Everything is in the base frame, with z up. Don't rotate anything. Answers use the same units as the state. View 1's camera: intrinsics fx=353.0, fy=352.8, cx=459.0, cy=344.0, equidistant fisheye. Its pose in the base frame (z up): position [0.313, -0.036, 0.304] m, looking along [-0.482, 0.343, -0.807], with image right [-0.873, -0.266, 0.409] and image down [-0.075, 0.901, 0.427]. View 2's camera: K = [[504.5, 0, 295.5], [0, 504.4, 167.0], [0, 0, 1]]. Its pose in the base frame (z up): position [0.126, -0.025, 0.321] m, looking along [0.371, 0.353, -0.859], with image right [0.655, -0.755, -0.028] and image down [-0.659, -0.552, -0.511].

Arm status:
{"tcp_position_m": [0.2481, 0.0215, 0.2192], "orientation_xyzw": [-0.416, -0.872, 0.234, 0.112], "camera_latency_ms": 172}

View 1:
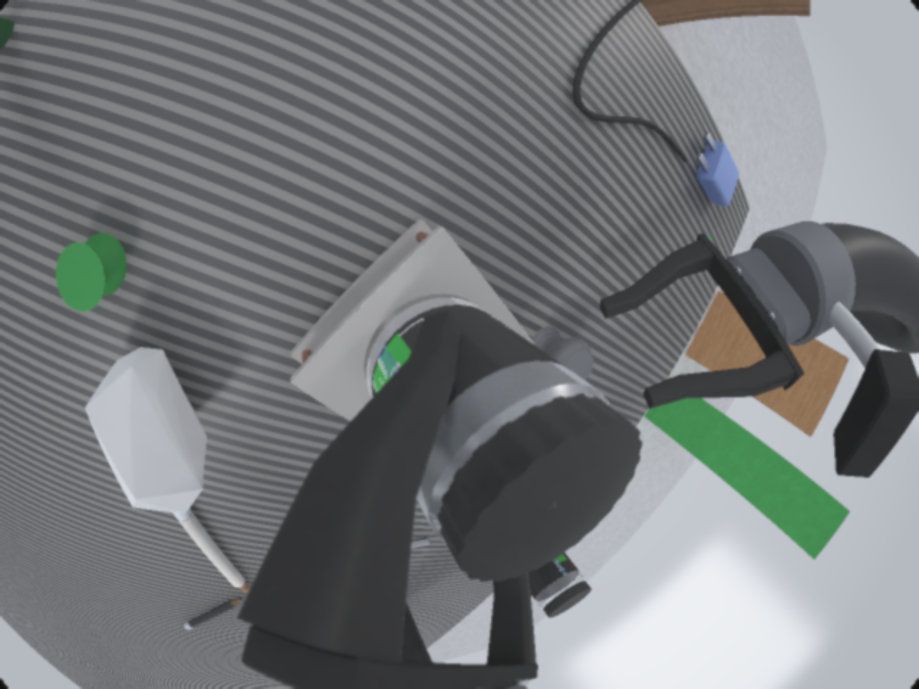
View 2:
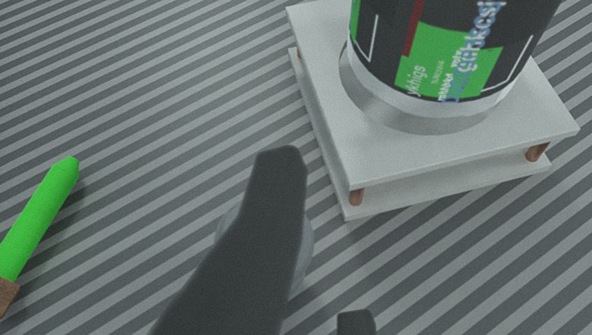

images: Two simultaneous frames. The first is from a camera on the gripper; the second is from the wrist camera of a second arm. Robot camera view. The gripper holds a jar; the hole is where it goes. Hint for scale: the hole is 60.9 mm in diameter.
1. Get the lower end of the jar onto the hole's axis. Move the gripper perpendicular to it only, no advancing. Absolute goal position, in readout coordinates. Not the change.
[0.2466, 0.0229, 0.2192]
